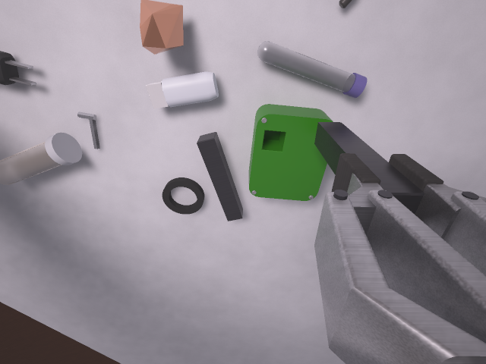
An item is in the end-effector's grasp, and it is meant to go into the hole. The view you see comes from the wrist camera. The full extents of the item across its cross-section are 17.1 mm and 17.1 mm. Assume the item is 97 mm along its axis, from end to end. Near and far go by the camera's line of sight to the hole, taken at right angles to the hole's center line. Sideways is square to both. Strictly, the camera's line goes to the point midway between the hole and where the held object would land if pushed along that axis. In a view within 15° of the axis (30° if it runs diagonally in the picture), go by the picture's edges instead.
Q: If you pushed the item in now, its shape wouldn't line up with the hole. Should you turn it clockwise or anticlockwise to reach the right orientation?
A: Turn it clockwise.
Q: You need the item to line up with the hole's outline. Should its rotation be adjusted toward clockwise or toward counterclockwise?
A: It should be adjusted toward clockwise.
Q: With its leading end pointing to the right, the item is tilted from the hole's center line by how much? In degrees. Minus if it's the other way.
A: -1
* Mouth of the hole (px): (273, 141)
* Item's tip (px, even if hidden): (327, 132)
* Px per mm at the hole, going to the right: 1.2
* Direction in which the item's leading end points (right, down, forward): [0.01, -0.51, 0.86]
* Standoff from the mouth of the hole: 11.5 mm
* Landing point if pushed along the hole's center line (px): (323, 127)
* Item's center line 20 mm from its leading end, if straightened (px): (335, 143)
